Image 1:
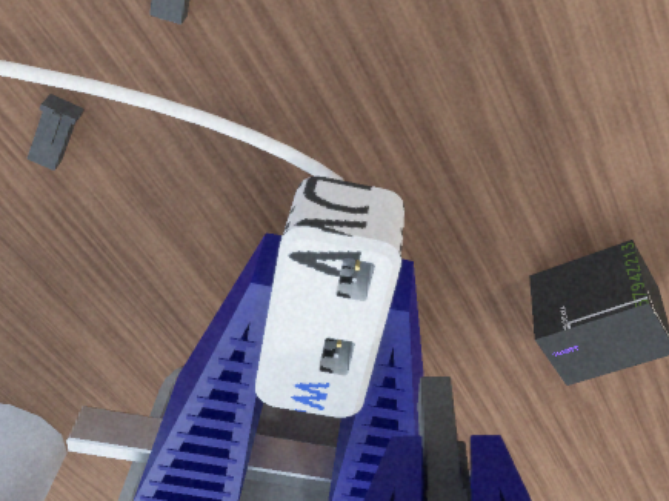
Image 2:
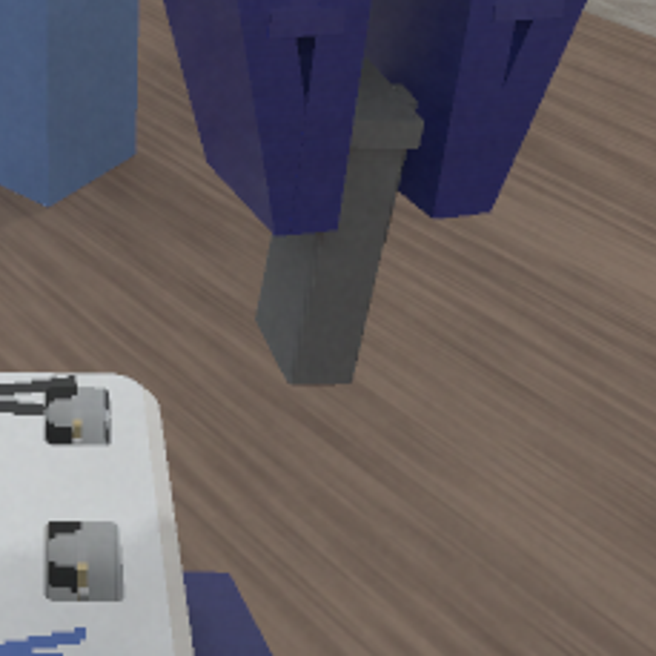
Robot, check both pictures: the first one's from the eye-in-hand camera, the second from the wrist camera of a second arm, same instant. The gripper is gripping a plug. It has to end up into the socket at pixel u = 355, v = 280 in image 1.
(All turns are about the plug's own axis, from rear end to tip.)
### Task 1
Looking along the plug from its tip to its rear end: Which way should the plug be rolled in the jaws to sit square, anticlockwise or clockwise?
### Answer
clockwise
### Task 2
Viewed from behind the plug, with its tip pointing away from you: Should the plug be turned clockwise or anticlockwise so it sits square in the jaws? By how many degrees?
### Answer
anticlockwise, 5°
